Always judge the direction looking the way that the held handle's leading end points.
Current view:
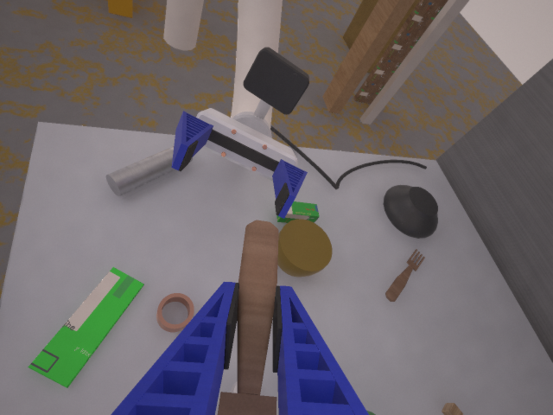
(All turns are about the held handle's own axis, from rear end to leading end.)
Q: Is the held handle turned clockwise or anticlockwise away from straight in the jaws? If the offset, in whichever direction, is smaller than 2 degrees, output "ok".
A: clockwise

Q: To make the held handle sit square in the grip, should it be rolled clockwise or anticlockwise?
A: anticlockwise
